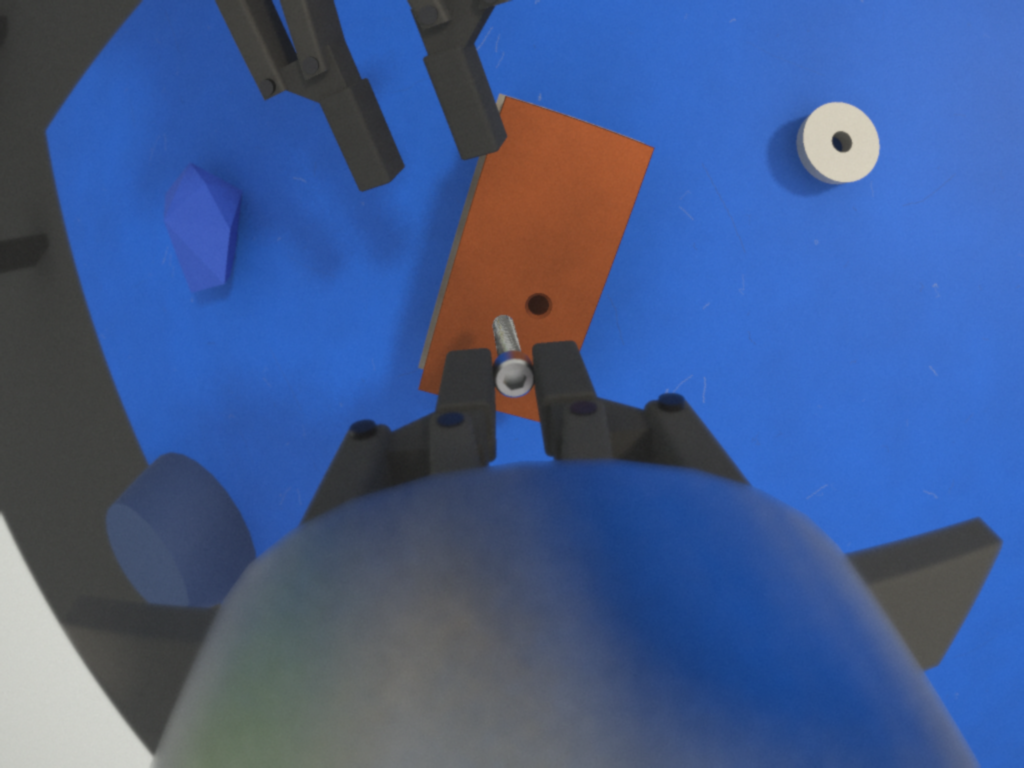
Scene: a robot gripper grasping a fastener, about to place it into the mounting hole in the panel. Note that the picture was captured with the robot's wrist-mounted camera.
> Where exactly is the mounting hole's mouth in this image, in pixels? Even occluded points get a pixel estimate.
[538, 306]
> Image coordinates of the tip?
[503, 324]
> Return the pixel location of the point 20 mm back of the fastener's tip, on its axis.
[508, 351]
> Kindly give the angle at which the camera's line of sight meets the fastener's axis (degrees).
20
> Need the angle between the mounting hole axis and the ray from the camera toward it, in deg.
17
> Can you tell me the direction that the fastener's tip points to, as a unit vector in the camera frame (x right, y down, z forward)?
[-0.08, -0.43, 0.90]
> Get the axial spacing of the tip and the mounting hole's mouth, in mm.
28.1
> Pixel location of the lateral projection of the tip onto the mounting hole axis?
[546, 334]
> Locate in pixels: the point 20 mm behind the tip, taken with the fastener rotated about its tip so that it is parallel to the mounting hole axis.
[504, 349]
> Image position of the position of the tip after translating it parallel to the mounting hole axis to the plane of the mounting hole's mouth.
[501, 297]
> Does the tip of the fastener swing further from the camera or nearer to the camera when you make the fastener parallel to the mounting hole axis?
Further
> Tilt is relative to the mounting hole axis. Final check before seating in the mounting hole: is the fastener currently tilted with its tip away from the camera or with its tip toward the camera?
It is tilted with its tip 2° toward the camera.
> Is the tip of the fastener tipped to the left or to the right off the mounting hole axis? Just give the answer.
Left
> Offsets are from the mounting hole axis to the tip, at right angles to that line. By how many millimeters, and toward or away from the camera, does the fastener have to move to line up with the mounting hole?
5.0 mm away from the camera.
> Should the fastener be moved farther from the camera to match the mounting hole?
Yes
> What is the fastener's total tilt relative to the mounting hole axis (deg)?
3
